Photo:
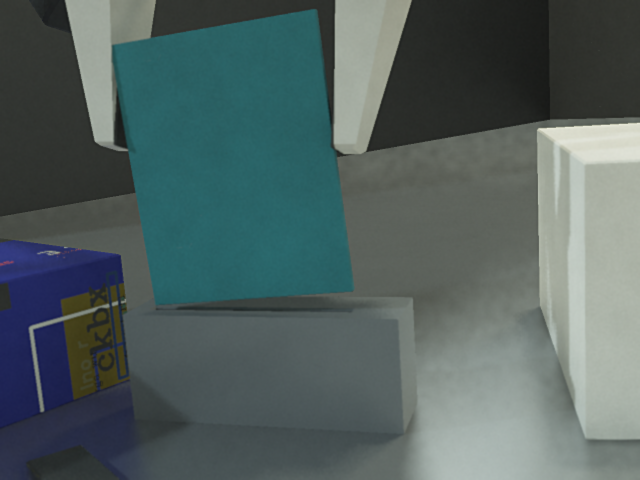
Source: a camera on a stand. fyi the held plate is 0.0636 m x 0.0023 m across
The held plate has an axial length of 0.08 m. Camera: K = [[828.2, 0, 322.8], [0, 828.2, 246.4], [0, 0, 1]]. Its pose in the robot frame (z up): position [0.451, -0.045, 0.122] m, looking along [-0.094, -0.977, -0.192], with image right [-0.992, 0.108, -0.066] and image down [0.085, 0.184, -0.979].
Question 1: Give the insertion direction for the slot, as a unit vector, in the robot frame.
[0.00, 0.00, -1.00]
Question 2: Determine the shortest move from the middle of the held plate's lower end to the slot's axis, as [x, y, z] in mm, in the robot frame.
[1.1, -2.7, 0.0]
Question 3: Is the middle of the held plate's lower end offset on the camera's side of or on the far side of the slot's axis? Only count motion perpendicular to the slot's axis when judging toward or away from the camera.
camera's side
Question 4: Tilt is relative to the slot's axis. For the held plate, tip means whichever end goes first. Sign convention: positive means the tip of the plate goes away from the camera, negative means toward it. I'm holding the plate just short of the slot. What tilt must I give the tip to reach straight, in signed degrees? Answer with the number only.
2
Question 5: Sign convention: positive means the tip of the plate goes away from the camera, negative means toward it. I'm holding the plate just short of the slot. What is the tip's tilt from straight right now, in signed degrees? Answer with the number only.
-2
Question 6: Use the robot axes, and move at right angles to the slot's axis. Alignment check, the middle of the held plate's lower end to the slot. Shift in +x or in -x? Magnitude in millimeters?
+x, 1.1 mm
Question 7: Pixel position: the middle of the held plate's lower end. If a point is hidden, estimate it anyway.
[251, 297]
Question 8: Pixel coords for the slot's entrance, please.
[249, 309]
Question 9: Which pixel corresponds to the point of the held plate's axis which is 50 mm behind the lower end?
[225, 131]
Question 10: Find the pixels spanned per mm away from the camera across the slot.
0.8
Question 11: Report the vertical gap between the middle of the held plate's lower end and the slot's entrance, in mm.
4.1 mm
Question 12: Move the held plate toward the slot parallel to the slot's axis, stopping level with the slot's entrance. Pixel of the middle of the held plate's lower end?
[252, 311]
